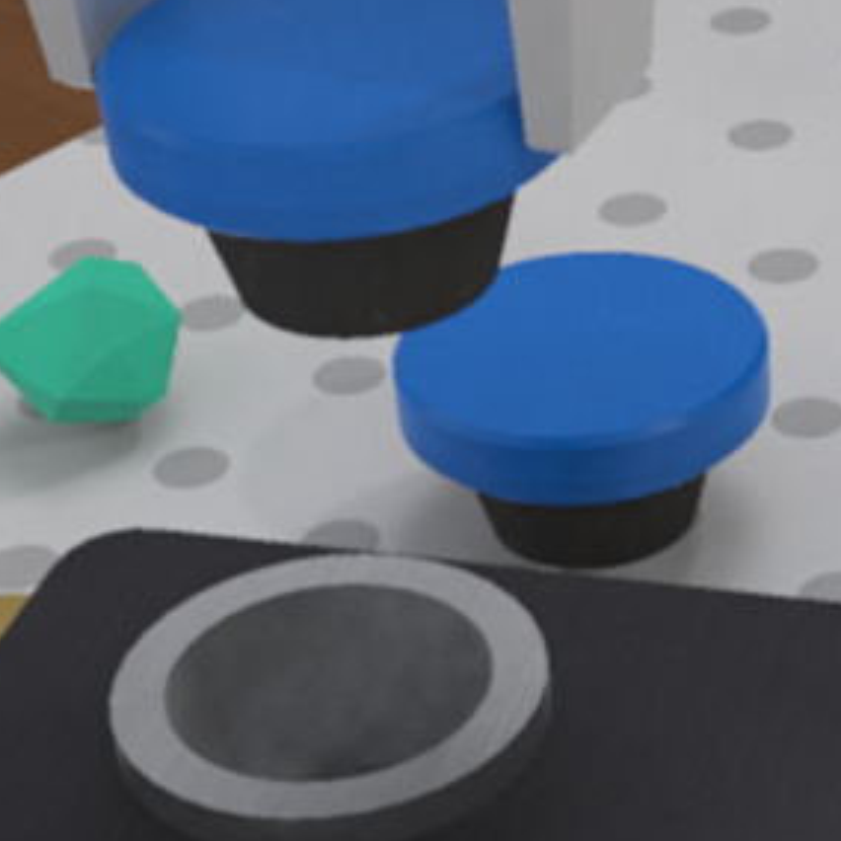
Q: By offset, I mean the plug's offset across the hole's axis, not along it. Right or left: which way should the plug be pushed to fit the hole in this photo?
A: It should be pushed to the left.
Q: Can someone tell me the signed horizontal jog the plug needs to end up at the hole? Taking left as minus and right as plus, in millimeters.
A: -9.3 mm
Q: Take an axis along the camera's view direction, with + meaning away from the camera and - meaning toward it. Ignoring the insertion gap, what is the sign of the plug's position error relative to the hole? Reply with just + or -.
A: +
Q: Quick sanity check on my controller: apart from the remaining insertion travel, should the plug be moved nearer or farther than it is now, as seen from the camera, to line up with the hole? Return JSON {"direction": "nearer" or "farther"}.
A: {"direction": "nearer"}
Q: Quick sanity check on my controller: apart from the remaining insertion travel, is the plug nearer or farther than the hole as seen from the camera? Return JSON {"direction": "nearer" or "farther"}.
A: {"direction": "farther"}
